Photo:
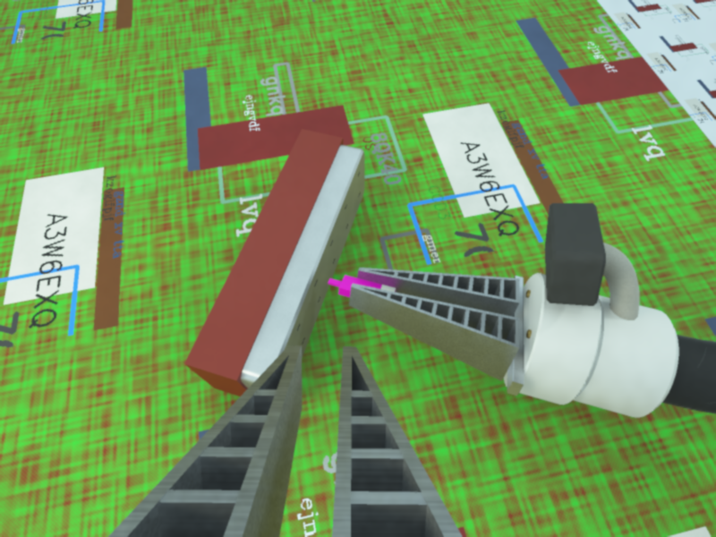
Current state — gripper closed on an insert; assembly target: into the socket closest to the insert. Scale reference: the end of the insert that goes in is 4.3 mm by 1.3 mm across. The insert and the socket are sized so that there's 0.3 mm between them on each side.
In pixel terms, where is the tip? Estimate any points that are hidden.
(328, 281)
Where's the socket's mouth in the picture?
(315, 283)
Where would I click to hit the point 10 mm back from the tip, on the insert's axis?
(343, 285)
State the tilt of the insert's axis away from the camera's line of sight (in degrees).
78°
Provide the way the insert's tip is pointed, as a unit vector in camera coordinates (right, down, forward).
[-0.96, -0.25, 0.15]
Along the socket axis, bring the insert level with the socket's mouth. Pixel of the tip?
(315, 277)
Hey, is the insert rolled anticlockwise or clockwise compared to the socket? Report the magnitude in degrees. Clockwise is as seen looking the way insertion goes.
Can't tell exactly from this view: probably between 36° clockwise and 34° anticlockwise. A closer look or another angle would help.
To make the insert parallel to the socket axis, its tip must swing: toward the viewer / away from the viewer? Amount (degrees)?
Can't tell exactly from this view: somewhere between 13° toward and 25° away. I'd look again from closer, or from another side.
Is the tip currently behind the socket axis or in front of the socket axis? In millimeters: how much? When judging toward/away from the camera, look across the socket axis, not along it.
Hard to tell from this view: probably between 9 mm in front and 3 mm behind. A closer look or another angle would help.
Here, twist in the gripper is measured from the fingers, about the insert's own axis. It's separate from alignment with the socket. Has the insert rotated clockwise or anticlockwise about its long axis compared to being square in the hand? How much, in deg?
Can't tell exactly from this view: somewhere between 26° clockwise and 44° anticlockwise. A closer look or another angle would help.
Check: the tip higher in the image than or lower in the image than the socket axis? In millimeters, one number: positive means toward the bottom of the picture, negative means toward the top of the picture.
-4
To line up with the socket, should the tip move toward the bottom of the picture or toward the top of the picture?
down
